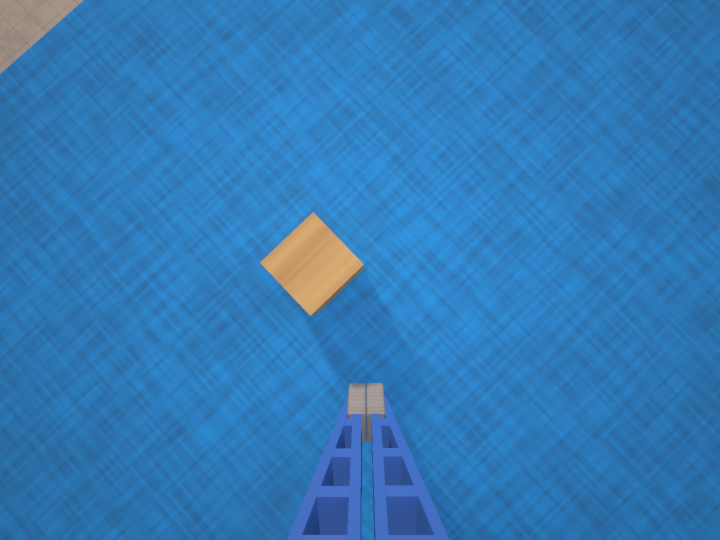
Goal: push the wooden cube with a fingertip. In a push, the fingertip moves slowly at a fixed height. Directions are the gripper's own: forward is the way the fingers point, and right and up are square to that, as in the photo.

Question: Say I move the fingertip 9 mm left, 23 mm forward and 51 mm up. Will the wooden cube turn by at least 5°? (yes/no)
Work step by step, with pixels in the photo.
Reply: The push goes from [366, 396] to [343, 261].
In the photo, it goes mostly up.
The center of mass is at [316, 266].
The push's line passes right of the center of mass.
Pushing up, right of the center of mass, turns it counterclockwise.
Answer: yes

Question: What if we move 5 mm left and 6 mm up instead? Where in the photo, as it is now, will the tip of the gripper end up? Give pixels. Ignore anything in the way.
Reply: [352, 385]
